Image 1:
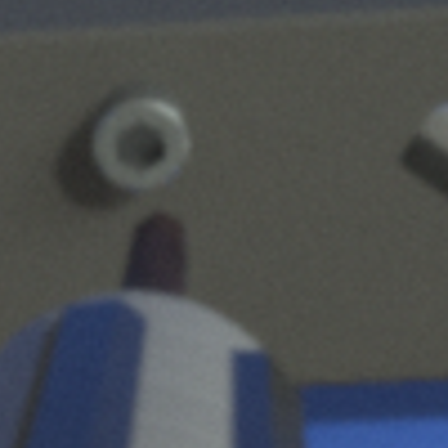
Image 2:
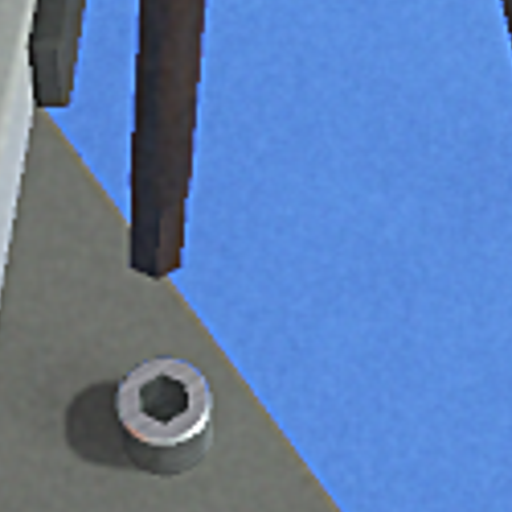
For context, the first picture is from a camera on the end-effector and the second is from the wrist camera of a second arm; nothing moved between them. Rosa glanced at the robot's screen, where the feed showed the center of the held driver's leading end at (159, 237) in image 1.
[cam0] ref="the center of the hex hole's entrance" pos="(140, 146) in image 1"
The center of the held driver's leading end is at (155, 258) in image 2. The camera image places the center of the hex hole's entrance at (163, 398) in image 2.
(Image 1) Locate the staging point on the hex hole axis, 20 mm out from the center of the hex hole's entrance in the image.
(147, 209)
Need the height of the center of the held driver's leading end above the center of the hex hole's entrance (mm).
27.7
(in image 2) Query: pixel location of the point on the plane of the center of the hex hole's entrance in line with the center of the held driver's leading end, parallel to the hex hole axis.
(166, 405)
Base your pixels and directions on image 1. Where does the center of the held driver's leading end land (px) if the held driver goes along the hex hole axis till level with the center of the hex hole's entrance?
(149, 147)
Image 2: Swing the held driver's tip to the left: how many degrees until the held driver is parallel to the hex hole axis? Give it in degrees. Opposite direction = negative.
-5
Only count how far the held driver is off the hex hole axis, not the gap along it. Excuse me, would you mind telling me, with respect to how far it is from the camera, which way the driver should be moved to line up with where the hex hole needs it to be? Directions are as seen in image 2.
Farther from the camera
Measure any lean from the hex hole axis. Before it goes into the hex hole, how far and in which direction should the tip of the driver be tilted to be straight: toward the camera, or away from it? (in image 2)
7° away from the camera
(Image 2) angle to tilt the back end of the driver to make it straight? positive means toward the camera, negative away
+7°
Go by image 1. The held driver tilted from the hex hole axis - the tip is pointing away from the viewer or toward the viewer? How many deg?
8° away
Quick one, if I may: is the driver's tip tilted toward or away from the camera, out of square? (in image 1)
Away
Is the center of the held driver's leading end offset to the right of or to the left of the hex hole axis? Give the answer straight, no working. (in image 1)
right
